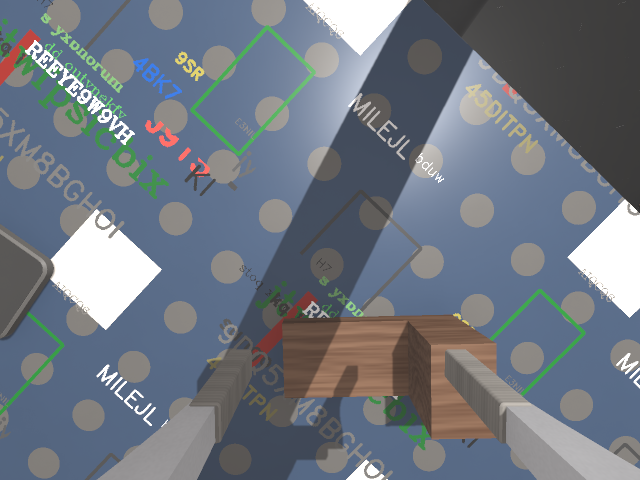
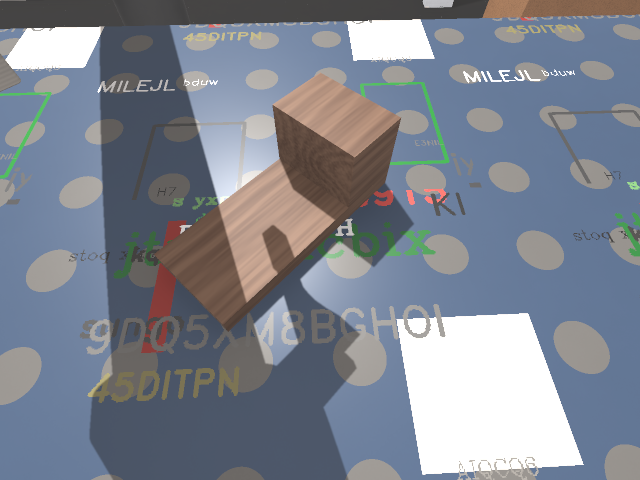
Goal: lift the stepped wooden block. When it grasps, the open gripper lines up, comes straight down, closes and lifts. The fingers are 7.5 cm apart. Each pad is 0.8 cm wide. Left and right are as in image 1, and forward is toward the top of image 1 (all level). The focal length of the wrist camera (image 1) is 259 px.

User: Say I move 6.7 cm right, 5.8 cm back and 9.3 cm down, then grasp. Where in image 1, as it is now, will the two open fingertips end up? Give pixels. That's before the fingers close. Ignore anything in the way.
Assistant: (374, 375) and (474, 375)

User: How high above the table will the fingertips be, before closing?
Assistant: 1.6 cm

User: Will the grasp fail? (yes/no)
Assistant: no
